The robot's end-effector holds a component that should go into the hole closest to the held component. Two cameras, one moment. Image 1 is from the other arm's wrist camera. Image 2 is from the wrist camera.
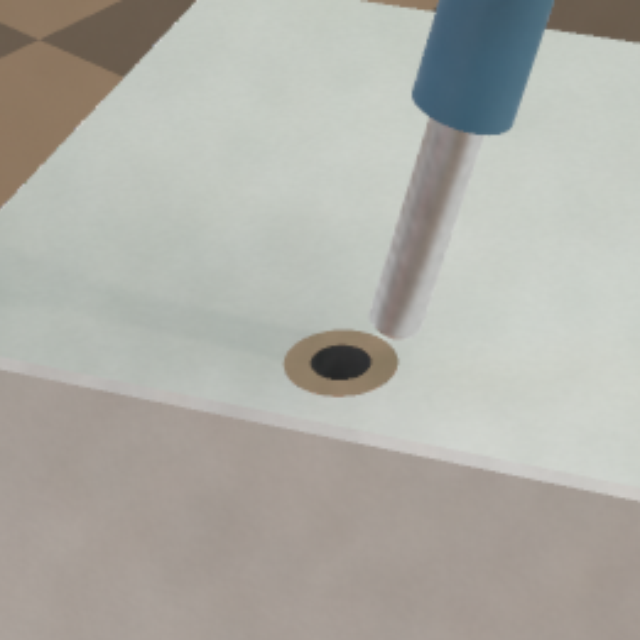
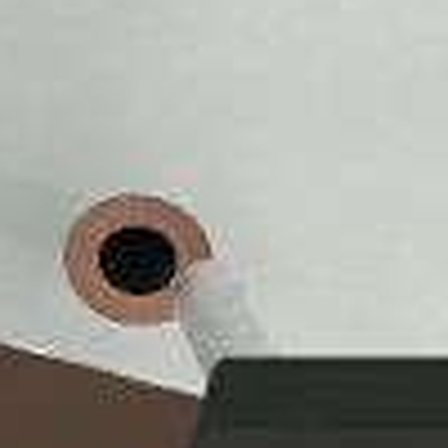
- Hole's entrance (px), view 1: (341, 362)
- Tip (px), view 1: (392, 328)
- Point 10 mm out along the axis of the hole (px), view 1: (335, 246)
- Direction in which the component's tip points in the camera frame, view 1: [-0.28, 0.74, 0.62]
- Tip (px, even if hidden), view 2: (202, 288)
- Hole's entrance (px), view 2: (138, 260)
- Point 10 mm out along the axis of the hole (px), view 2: (118, 344)
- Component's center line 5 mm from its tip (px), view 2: (220, 324)
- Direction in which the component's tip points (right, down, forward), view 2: [-0.34, -0.34, 0.87]
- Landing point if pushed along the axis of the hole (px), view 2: (207, 263)
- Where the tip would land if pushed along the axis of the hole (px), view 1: (393, 364)
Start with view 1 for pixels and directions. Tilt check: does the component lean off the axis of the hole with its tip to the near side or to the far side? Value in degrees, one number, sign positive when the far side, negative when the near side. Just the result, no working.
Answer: -2
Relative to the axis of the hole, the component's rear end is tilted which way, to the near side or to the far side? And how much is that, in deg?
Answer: 2° to the far side
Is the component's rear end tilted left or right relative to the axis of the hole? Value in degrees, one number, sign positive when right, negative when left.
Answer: 17
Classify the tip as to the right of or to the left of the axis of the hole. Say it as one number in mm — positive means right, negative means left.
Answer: 4
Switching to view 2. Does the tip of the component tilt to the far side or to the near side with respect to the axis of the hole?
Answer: Far side
